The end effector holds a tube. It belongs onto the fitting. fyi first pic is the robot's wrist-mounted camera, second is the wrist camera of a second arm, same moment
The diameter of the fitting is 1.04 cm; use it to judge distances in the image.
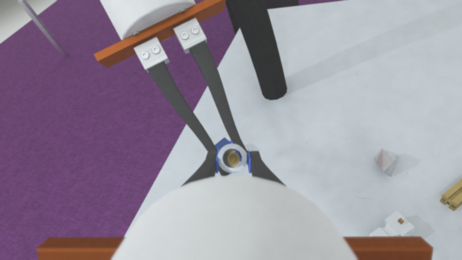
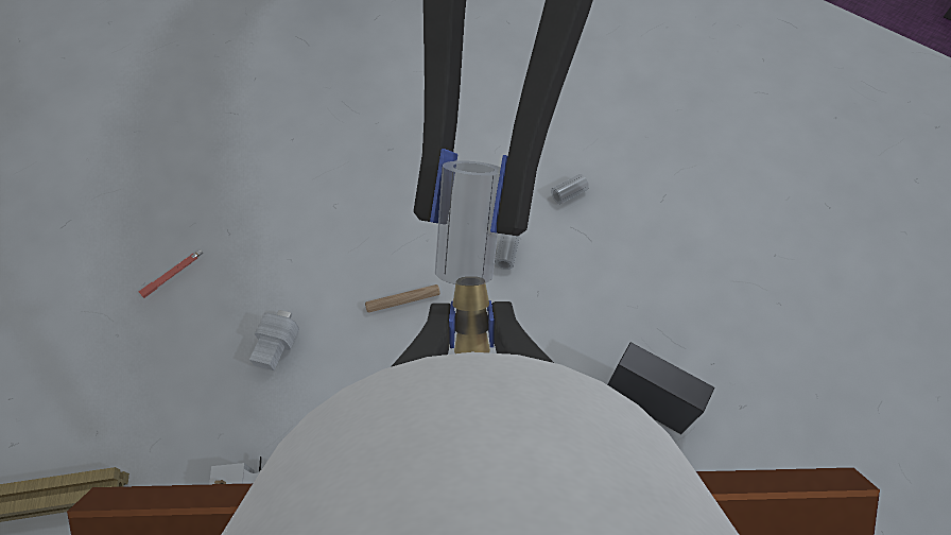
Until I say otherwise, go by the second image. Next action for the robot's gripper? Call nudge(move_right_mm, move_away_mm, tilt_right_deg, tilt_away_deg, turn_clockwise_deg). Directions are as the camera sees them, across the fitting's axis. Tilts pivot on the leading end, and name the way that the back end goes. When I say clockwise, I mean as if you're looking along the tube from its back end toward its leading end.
nudge(1.8, -0.9, -6, 3, 0)
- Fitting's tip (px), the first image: [232, 159]
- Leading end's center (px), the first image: [235, 159]
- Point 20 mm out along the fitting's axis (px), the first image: [234, 158]
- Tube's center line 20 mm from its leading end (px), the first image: [233, 158]
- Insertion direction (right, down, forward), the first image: [-0.04, 0.11, 0.99]
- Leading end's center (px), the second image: [463, 274]
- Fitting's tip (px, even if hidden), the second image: [470, 281]
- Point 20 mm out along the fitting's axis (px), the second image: [468, 210]
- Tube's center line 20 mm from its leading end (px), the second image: [470, 205]
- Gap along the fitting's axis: 1.7 mm
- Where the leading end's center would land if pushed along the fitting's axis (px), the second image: [463, 280]
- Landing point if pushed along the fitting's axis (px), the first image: [235, 159]
